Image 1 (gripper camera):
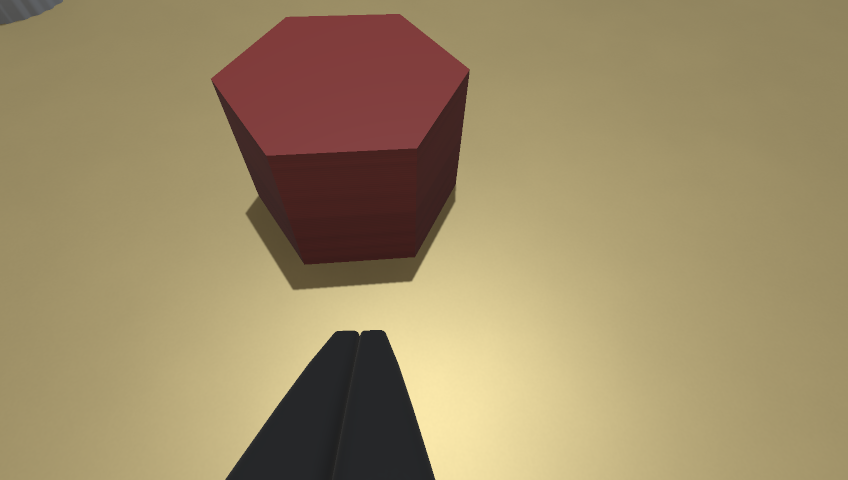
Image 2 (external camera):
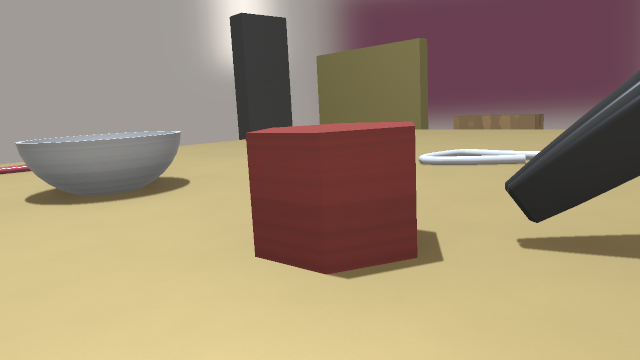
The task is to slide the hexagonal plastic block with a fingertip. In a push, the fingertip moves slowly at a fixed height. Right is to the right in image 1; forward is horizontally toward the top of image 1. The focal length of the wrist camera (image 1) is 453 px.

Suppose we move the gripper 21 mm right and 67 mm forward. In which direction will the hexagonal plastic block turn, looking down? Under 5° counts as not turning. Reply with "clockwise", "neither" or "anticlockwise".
anticlockwise

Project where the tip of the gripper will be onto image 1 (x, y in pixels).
[446, 146]

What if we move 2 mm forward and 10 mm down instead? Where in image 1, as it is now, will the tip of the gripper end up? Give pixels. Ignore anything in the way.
[366, 363]
